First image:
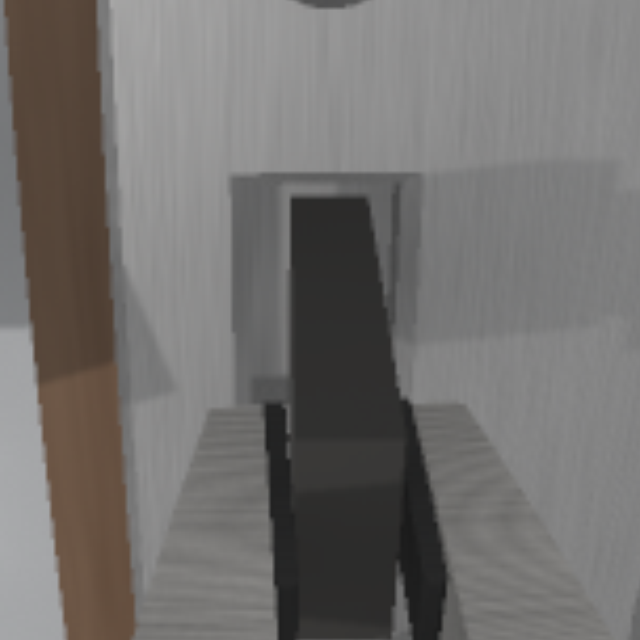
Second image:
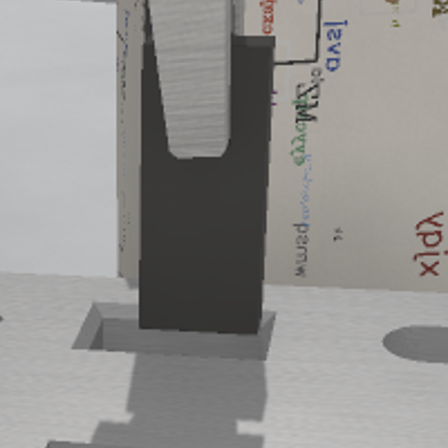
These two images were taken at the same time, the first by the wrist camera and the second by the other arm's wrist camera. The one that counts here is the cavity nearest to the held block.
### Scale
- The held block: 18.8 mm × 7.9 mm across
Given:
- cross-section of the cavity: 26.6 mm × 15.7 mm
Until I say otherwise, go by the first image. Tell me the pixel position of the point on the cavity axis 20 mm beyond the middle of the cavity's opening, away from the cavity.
(341, 406)
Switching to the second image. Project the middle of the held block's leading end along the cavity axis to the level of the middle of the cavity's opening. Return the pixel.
(200, 331)
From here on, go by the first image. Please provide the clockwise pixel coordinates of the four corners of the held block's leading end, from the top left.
(290, 195), (368, 195), (361, 357), (288, 357)
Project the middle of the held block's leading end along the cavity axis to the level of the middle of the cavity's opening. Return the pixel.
(326, 273)
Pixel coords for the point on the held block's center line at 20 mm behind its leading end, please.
(334, 376)
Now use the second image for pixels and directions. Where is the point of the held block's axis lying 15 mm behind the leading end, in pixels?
(203, 233)
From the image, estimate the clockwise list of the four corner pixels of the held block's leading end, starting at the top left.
(146, 311), (261, 318), (257, 335), (138, 328)
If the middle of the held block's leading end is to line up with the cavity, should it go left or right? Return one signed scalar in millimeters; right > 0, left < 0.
-3.9
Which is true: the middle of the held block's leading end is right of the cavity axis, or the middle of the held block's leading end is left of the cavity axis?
right
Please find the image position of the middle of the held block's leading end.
(200, 323)
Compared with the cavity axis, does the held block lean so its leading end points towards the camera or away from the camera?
towards
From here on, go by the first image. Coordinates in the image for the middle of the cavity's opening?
(325, 306)
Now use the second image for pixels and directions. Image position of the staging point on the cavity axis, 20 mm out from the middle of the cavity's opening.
(177, 211)
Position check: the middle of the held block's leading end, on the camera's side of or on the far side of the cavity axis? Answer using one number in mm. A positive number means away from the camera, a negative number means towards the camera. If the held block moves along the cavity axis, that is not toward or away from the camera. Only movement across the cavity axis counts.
-0.5
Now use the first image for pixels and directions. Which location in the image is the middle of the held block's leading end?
(327, 278)
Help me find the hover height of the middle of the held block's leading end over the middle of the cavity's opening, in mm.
1.3
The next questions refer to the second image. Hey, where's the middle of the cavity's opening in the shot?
(175, 329)
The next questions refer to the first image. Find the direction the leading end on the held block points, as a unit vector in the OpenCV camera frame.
[0.02, -0.44, 0.90]
